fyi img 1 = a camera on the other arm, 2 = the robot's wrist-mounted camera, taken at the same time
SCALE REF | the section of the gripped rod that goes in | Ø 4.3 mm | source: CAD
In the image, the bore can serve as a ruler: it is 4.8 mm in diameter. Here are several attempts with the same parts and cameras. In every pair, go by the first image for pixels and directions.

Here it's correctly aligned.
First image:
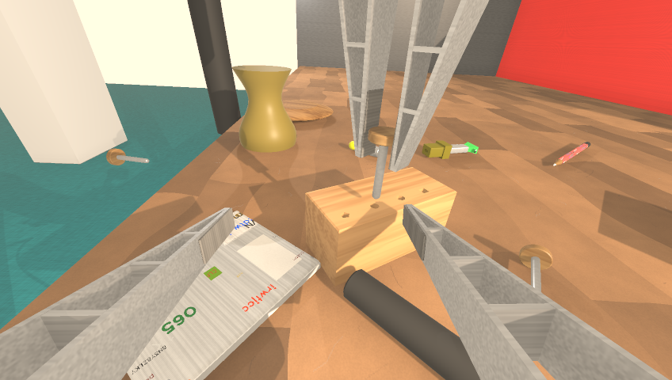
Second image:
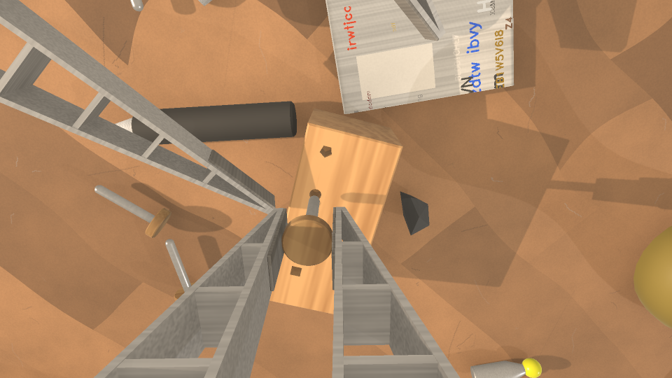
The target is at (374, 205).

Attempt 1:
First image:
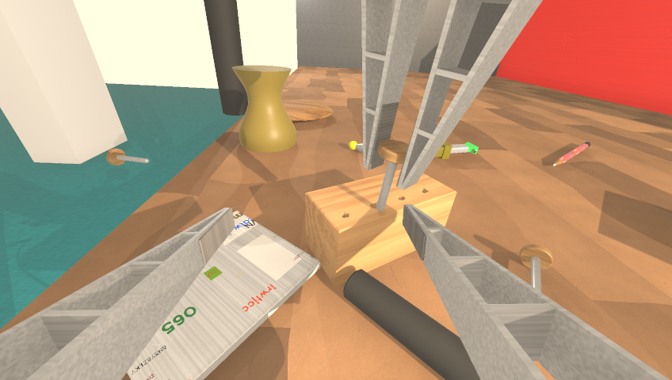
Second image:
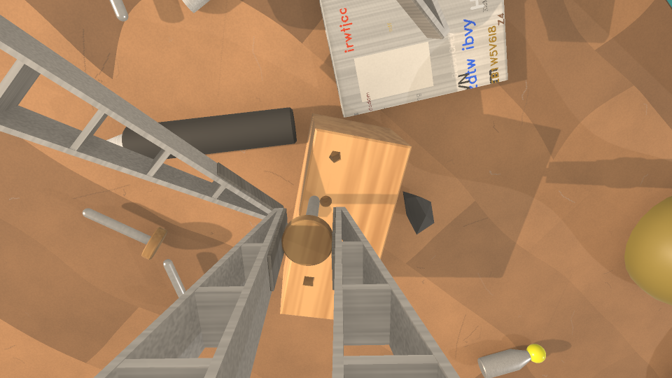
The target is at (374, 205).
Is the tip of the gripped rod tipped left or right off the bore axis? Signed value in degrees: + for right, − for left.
-5
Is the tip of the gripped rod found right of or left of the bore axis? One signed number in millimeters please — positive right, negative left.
+3
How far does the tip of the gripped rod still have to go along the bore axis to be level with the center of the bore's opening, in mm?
0 mm

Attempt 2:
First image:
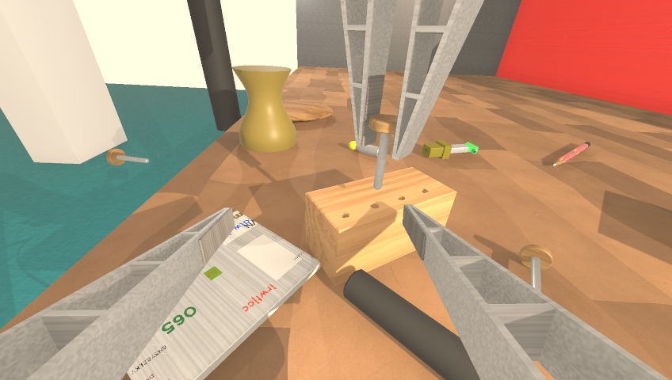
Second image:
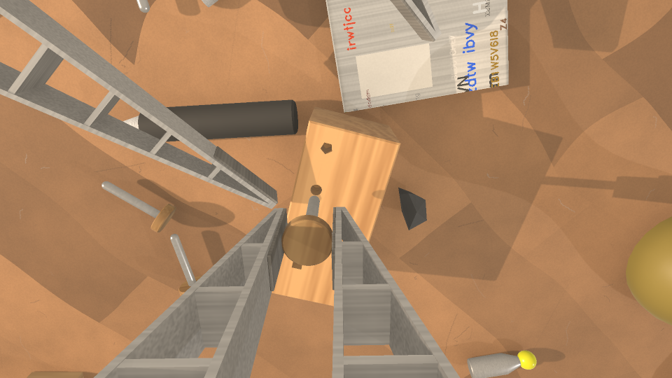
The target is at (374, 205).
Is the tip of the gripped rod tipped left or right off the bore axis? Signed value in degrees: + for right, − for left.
0
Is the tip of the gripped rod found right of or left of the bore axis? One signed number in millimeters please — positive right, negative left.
0
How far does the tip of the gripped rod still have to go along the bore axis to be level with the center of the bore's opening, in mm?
11 mm

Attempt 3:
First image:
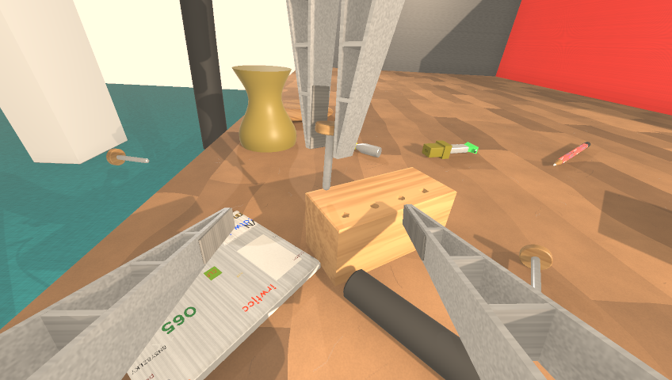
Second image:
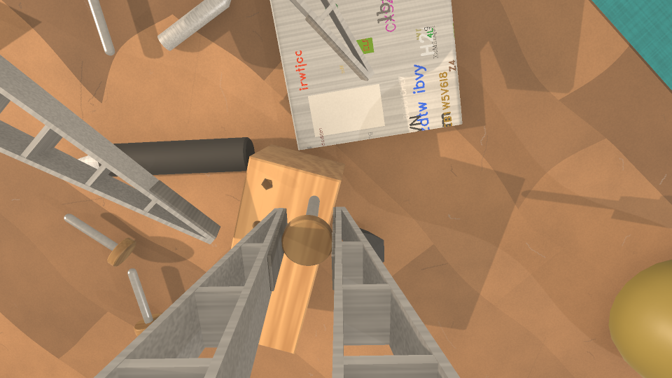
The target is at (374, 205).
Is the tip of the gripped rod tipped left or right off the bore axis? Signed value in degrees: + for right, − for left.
-2
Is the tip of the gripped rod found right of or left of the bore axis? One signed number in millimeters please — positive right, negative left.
-27
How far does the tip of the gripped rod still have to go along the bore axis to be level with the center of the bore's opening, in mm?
4 mm

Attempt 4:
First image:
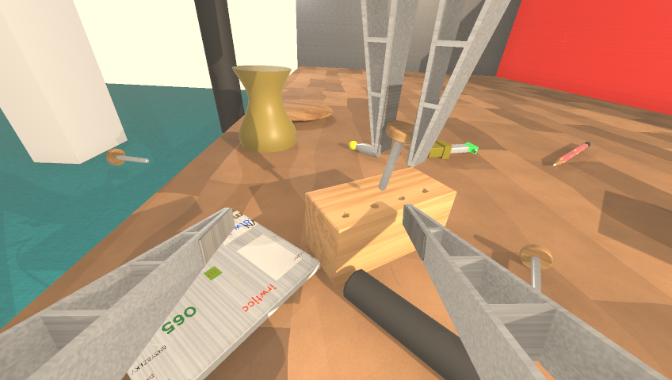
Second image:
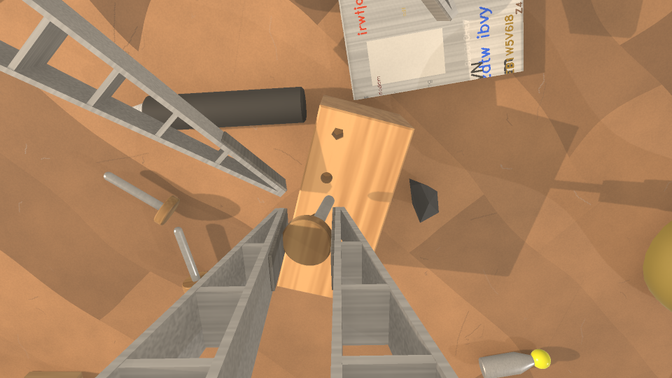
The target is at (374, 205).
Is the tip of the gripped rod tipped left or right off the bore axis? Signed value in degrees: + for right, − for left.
-9
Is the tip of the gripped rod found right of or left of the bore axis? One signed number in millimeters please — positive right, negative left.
+2
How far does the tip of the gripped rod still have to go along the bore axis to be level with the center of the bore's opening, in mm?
7 mm
